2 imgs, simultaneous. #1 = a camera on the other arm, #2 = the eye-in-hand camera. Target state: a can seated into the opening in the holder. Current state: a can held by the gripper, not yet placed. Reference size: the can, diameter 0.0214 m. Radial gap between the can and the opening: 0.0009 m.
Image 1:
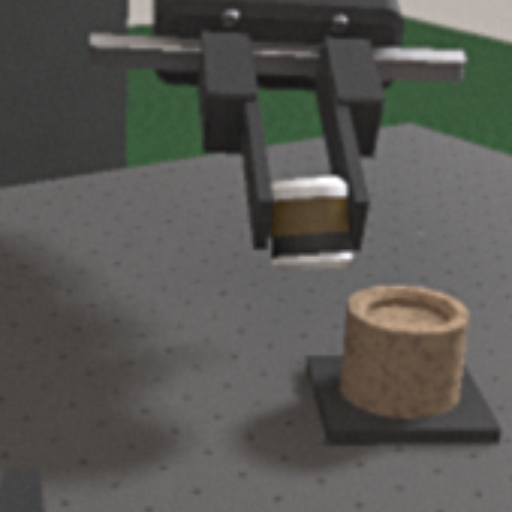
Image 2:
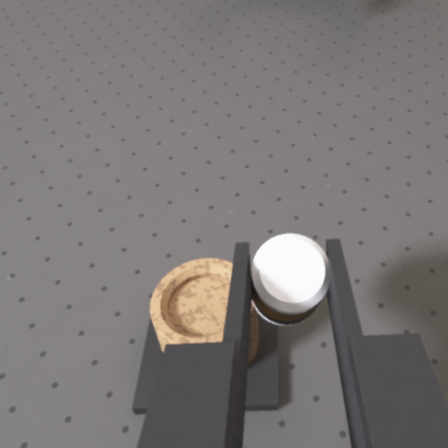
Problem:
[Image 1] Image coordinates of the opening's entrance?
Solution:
(408, 307)
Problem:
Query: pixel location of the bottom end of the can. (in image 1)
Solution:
(312, 269)
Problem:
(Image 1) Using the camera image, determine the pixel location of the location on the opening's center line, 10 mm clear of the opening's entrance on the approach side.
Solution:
(411, 273)
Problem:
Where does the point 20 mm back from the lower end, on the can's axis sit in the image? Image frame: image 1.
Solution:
(306, 195)
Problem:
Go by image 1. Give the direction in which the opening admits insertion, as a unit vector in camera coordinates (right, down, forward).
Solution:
[-0.08, 0.93, 0.35]
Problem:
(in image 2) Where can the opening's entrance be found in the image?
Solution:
(203, 299)
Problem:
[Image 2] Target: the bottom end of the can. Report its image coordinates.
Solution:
(285, 290)
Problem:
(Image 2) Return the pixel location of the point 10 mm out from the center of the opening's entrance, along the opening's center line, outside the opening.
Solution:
(199, 280)
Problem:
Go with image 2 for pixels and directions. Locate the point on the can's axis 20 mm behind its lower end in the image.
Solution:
(291, 273)
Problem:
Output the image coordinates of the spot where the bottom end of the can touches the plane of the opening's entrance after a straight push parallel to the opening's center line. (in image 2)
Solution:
(285, 307)
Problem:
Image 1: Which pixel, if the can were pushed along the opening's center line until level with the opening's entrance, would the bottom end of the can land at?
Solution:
(309, 301)
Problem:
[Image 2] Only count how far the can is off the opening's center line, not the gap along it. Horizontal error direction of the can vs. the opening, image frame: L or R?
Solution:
R
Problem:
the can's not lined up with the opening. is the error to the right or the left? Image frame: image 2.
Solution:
to the right
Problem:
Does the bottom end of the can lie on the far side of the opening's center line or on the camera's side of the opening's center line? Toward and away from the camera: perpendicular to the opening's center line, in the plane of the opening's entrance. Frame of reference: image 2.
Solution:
camera's side
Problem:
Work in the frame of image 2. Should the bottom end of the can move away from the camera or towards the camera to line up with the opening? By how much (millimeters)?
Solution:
away, 7.9 mm
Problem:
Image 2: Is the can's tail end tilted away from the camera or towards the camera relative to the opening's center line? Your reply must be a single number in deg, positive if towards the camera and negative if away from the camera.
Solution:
22
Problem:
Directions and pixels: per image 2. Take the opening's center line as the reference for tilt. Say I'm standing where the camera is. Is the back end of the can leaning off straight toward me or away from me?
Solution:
Toward
